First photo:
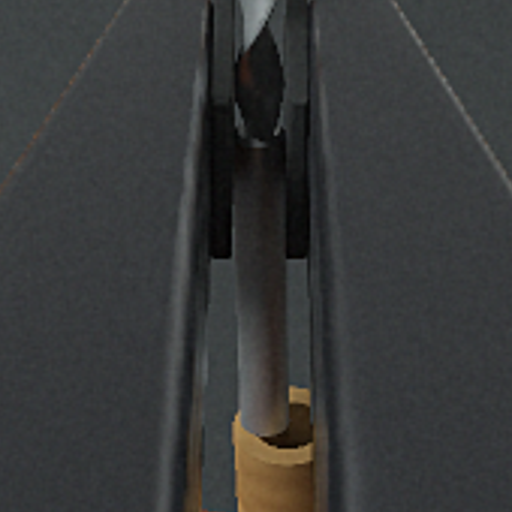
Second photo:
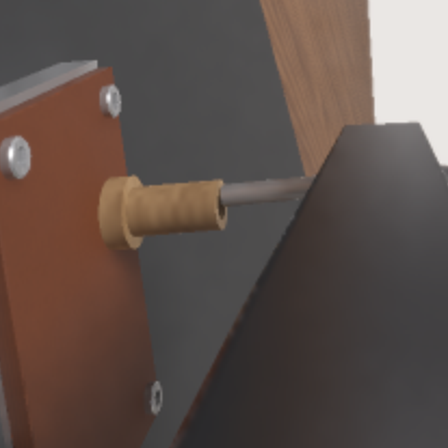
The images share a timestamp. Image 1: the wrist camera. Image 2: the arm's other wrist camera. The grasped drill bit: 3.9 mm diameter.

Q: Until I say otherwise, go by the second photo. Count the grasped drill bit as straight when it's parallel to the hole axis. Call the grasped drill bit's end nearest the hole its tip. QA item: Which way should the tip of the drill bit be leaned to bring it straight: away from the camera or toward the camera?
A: The tip should be leaned 3° away from the camera.

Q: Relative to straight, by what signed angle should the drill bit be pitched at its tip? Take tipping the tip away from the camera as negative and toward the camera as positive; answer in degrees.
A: -3°

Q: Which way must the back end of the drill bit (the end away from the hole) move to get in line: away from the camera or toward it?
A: Toward it

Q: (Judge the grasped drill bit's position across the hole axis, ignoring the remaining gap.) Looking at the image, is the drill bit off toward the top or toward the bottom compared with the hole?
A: It's off toward the top of the image.

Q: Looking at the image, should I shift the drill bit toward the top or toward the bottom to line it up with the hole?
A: Shift it toward the bottom of the image.

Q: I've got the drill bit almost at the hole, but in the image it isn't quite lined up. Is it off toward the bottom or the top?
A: top

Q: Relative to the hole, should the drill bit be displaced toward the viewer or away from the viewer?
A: Away from the viewer

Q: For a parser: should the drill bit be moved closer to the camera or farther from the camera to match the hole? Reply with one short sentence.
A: It should be moved farther from the camera.
